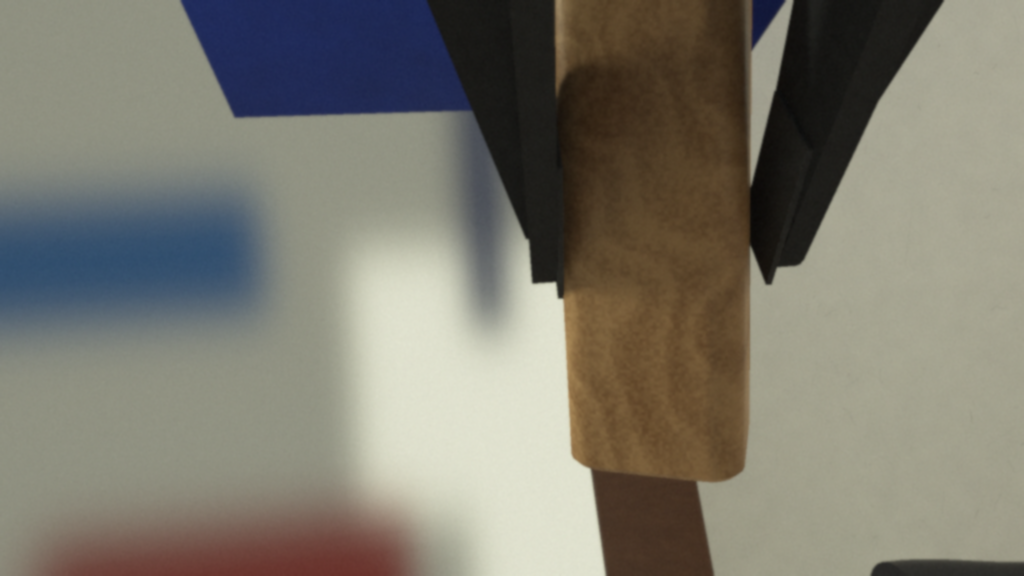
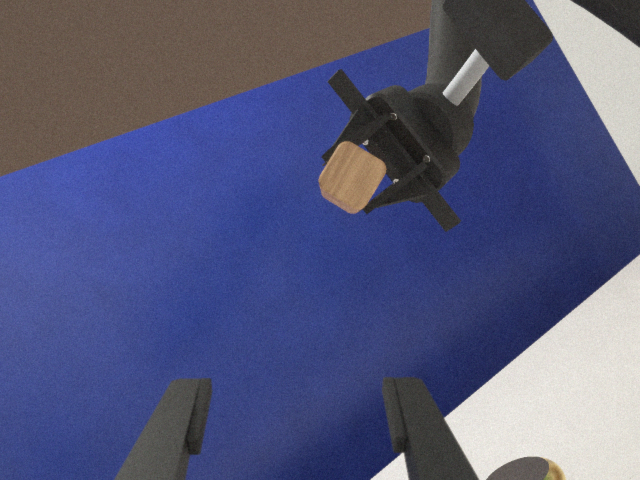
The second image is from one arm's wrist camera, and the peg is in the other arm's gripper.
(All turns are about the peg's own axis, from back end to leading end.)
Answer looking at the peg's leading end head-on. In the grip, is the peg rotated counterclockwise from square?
Yes
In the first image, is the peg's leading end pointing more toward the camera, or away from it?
Away
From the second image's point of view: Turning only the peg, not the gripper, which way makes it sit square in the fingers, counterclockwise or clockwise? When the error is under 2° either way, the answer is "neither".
Clockwise
